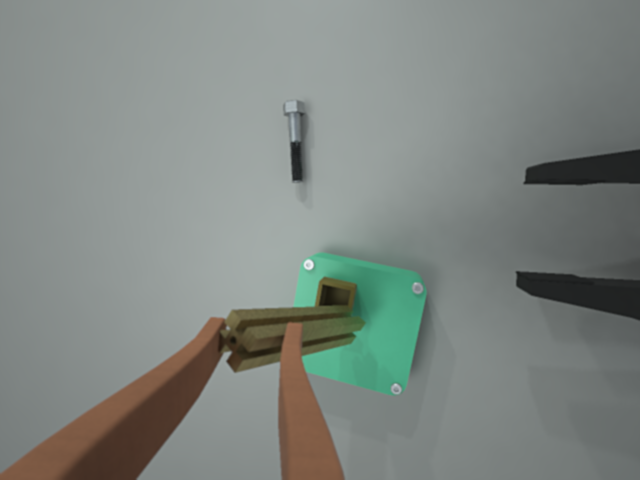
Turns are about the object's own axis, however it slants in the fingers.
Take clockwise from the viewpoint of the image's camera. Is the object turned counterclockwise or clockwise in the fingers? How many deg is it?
clockwise, 33°
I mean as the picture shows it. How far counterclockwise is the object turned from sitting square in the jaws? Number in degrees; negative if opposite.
-33
